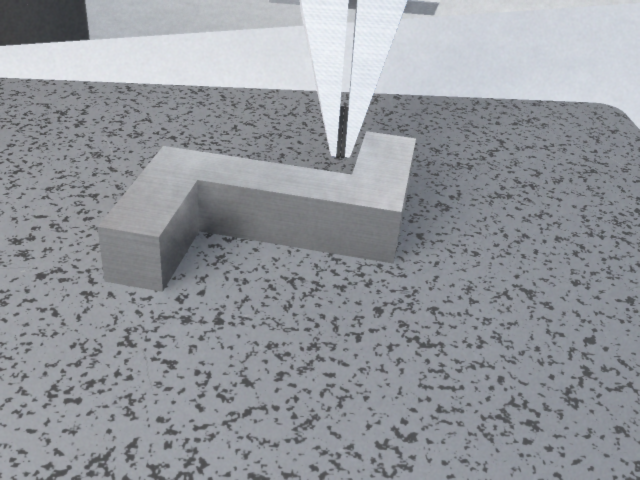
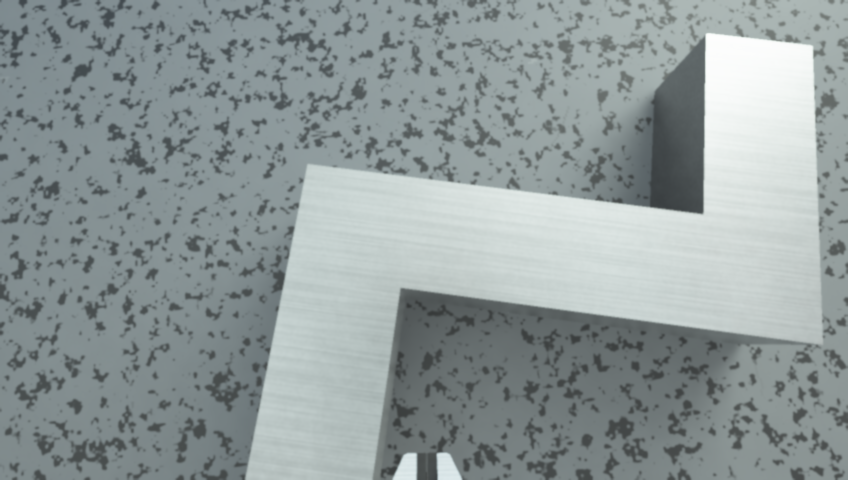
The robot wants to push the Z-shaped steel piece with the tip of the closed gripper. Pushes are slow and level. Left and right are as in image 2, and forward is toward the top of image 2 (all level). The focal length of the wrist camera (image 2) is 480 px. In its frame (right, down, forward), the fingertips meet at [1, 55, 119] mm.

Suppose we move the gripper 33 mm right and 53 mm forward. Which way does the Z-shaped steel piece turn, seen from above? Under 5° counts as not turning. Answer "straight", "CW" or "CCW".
straight

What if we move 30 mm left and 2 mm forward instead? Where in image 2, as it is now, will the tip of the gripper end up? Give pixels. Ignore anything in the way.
[308, 454]

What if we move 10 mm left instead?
[385, 461]
